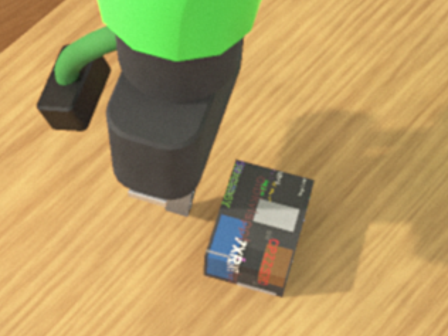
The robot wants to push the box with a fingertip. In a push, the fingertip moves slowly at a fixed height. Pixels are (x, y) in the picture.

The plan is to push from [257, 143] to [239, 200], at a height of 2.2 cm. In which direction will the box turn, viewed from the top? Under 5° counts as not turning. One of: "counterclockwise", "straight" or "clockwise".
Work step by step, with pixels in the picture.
In the picture, it goes mostly down.
The center of mass is at [258, 227]. Projected to the push's height, it's at [259, 223].
The push's line passes left of the center of mass.
Pushing down, left of the center of mass, turns it counterclockwise.
Answer: counterclockwise
